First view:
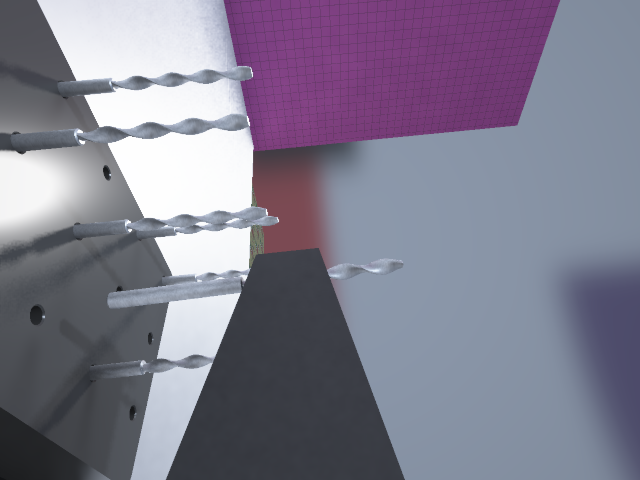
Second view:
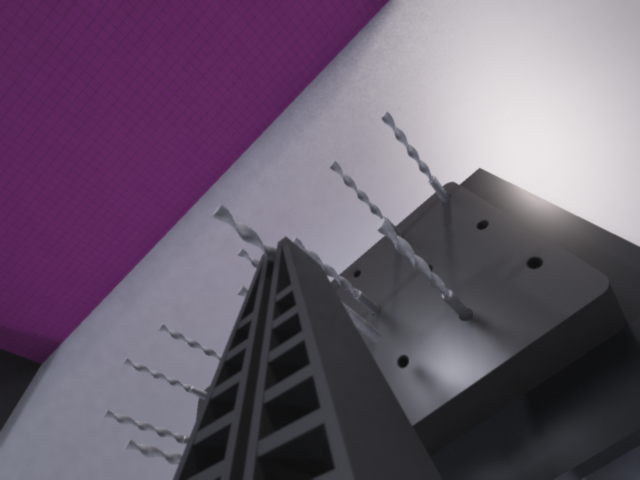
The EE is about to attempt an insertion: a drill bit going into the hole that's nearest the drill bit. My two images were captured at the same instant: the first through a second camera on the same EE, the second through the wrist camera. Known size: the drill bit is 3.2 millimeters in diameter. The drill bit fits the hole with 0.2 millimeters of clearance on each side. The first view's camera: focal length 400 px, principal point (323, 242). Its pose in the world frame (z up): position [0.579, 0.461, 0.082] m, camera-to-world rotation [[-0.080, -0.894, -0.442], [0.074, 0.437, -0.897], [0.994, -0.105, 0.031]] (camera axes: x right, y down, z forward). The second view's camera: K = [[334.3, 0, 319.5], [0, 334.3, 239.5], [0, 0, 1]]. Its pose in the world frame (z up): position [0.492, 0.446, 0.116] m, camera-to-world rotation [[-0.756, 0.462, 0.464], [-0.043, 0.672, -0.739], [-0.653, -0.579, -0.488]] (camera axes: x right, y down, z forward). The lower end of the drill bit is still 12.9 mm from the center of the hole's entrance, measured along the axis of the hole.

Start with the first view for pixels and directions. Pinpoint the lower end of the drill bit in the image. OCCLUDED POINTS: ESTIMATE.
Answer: (109, 301)

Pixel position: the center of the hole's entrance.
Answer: (37, 315)

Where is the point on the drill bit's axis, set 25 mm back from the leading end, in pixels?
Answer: (237, 285)

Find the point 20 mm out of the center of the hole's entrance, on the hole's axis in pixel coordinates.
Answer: (143, 303)

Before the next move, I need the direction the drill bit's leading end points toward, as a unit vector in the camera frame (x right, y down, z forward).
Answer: [-0.99, 0.12, -0.05]

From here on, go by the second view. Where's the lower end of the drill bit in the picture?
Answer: (377, 337)

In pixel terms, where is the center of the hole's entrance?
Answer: (402, 361)

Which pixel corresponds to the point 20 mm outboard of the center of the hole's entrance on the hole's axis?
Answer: (364, 332)

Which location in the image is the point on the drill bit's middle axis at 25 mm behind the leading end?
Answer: (320, 292)

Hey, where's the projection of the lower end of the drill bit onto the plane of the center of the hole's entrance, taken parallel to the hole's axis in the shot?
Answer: (401, 355)

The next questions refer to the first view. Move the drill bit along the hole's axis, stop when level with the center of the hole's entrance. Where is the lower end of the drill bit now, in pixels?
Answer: (42, 308)

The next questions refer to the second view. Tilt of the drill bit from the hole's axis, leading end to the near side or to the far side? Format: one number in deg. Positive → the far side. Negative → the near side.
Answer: -1

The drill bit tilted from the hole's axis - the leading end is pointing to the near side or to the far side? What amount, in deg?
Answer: 1° to the near side

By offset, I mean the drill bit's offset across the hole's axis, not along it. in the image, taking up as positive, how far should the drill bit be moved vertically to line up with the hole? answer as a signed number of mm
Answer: -1.0 mm

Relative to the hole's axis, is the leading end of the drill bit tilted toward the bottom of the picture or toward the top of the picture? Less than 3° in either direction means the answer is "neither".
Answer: neither

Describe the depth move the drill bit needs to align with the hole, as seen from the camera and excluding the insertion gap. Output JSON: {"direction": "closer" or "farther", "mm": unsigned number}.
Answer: {"direction": "closer", "mm": 1.6}

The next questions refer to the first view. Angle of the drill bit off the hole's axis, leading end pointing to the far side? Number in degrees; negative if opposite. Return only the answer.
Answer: -1
